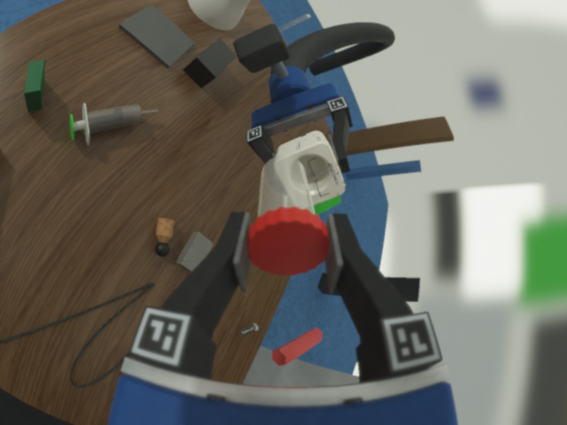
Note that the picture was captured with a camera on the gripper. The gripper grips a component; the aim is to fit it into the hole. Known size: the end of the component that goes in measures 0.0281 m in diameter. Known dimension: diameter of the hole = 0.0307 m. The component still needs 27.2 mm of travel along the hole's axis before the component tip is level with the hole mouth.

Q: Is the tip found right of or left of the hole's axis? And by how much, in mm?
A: Left, 18.7 mm

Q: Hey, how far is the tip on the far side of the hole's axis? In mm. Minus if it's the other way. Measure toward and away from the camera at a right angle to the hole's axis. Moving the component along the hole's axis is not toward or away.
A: -12.8

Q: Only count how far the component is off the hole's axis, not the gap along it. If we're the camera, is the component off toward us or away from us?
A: toward us

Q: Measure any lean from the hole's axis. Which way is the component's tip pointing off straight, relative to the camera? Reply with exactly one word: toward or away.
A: toward

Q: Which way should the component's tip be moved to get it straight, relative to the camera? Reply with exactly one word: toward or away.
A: away

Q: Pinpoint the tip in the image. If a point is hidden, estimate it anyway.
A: (283, 174)

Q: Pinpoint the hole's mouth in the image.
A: (310, 174)

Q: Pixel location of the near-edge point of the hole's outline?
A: (309, 156)

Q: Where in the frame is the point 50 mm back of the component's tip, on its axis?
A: (287, 229)

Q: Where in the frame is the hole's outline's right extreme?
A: (329, 173)

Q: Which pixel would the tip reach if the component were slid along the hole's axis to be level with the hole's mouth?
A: (284, 160)

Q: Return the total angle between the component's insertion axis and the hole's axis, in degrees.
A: 7.8°
